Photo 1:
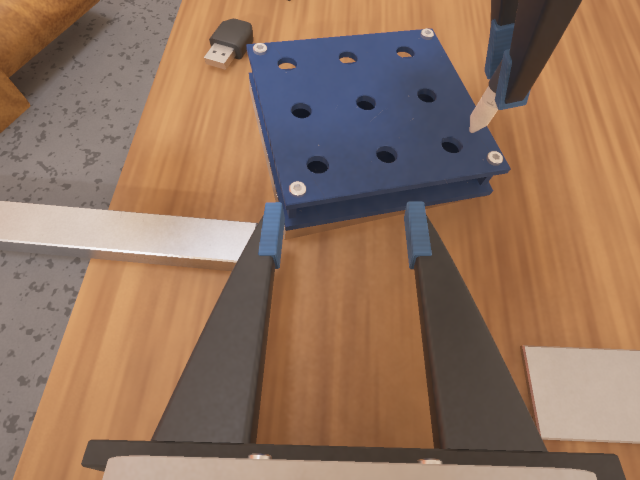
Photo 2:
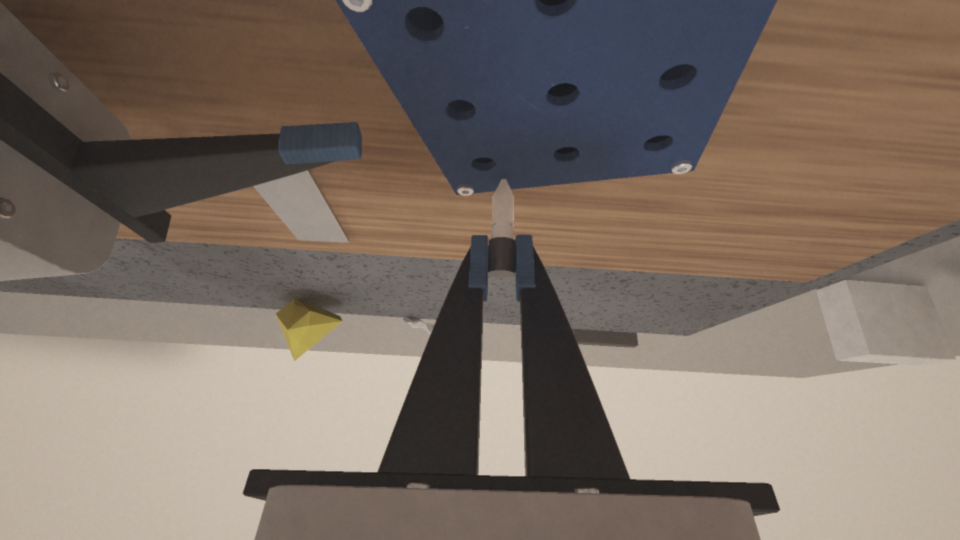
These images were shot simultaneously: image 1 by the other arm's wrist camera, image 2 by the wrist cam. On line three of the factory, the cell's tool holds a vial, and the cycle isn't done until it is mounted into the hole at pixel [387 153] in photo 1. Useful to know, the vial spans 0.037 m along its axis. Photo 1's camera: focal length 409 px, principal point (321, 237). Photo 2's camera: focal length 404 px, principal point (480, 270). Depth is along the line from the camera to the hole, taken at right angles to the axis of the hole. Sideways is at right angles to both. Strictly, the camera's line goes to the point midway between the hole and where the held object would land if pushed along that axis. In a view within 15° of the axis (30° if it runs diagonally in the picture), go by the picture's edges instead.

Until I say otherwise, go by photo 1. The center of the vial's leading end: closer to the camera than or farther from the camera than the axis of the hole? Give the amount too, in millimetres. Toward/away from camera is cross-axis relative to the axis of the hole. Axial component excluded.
30 mm farther
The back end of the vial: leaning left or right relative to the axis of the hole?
right
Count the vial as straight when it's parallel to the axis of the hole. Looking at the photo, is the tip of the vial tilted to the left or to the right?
To the left.
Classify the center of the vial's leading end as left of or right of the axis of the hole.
right
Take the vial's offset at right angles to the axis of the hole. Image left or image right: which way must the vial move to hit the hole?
Image left
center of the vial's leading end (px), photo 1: (471, 131)
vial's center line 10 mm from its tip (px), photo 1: (482, 114)
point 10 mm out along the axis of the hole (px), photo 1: (393, 136)
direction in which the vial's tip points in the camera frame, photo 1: [-0.11, 0.44, 0.89]
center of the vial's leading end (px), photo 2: (503, 180)
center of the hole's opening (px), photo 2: (460, 111)
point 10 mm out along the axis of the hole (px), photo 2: (459, 141)
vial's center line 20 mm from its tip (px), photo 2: (502, 229)
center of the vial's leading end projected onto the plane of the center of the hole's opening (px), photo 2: (503, 179)
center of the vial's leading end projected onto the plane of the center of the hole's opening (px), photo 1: (471, 131)
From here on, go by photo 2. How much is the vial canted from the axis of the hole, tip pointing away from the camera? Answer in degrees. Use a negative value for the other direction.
-1
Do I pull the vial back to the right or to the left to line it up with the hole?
left
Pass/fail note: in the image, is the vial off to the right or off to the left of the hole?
Off to the right
